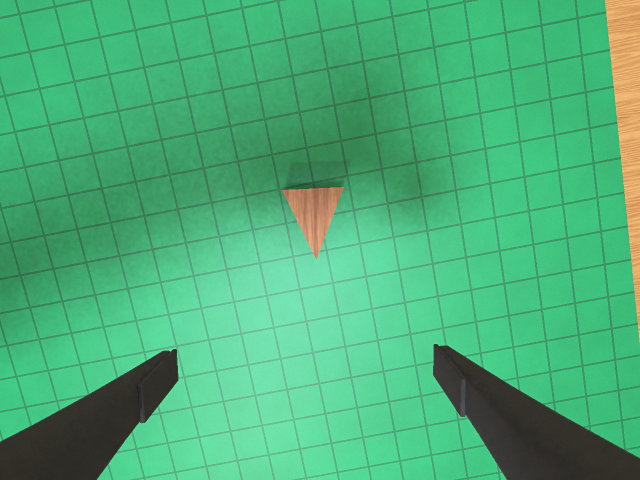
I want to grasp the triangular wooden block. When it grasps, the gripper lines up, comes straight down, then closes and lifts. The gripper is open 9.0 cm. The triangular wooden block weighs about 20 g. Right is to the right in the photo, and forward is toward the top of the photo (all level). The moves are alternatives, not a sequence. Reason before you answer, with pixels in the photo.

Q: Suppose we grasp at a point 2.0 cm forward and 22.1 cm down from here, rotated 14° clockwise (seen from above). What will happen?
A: Open fingertips: (268, 228) and (358, 249)
Their height above the table: -2.2 cm
Way in: a finger hits the table at (262, 236).
Answer: A finger hits the table on the way in.

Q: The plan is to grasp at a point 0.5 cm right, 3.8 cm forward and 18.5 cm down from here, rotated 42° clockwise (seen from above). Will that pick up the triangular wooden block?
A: Open fingertips: (279, 188) and (358, 257)
Their height above the table: 1.4 cm
Way in: clear.
The fingers overlap it by 0.8 cm from their tips.
Width at the pads: 5.3 cm
Once gripped, the pads press on it about 10° from head-on.
Weight: about 20 g
Center of mass: (314, 212), 0.7 cm horizontally from the middle of where it's gripped
The pads can hold that.
Answer: Yes.

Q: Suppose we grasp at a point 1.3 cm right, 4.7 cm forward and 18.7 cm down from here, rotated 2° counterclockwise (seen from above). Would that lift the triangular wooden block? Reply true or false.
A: Open fingertips: (276, 215) and (380, 210)
Their height above the table: 1.2 cm
Way in: clear.
The fingers overlap it by 1.0 cm from their tips.
Width at the pads: 3.7 cm
Once gripped, the pads press on it about 25° from head-on.
Weight: about 20 g
Center of mass: (314, 212), 0.1 cm horizontally from the middle of where it's gripped
The pads can hold that.
Answer: true

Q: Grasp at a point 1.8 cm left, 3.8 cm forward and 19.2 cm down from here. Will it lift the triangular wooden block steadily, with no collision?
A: Open fingertips: (242, 224) and (344, 222)
Their height above the table: 0.7 cm
Way in: clear.
The fingers overlap it by 1.5 cm from their tips.
Width at the pads: 2.8 cm
Once gripped, the pads press on it about 25° from head-on.
Weight: about 20 g
Center of mass: (314, 212), 0.9 cm horizontally from the middle of where it's gripped
The pads can hold that.
Answer: Yes.
